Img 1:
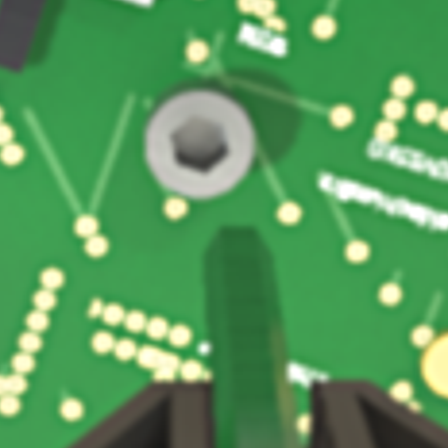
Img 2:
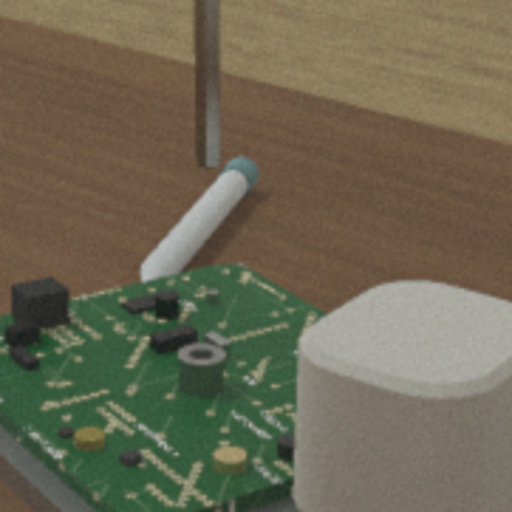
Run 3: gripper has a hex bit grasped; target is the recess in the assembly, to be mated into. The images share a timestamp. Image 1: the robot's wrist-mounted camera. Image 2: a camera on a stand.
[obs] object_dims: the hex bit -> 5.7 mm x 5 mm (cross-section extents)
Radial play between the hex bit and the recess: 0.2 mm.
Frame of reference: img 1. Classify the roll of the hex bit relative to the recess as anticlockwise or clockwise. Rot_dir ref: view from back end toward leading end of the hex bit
anticlockwise
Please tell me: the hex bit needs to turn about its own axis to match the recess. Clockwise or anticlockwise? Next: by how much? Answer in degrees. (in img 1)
19° clockwise
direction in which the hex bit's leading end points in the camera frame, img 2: [0.00, 0.92, 0.39]
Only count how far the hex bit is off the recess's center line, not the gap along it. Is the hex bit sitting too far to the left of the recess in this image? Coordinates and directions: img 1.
No
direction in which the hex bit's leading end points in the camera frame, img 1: [0.00, -0.29, 0.96]
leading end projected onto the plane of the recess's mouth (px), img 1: (216, 148)
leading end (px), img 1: (237, 254)
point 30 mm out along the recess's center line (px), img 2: (203, 226)
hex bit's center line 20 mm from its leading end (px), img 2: (207, 70)
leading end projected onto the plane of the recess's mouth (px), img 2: (206, 356)
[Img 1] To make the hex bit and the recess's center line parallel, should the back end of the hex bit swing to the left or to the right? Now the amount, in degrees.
1° right
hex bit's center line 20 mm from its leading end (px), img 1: (244, 320)
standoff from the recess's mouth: 44.1 mm
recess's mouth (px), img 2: (201, 354)
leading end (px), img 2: (208, 164)
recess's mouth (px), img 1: (199, 144)
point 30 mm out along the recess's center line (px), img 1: (211, 211)
